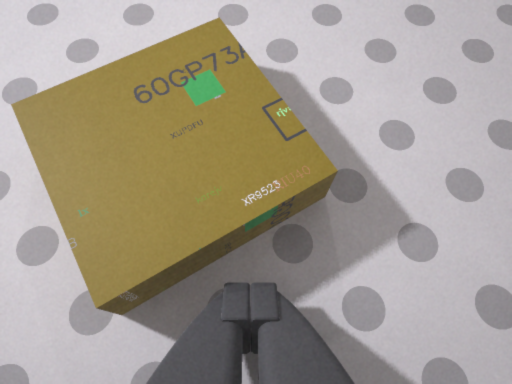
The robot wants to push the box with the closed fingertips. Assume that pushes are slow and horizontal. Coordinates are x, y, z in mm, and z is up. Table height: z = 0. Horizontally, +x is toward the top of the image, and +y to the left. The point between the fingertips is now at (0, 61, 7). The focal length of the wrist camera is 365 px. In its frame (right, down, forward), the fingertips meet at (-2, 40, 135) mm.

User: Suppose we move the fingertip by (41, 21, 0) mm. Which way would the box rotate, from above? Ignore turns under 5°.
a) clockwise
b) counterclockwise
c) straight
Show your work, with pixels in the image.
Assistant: The push goes from (250, 299) to (199, 197).
In the image, it goes mostly up.
The center of mass is at (175, 152). Projected to the push's height, it's at (177, 159).
The push's line passes through the center of mass.
Pushing up, through the center of mass, slides it with almost no turn.
Answer: c

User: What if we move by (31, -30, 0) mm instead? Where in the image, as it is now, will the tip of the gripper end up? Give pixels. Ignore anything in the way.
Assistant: (324, 220)

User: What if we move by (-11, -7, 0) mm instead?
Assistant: (268, 330)
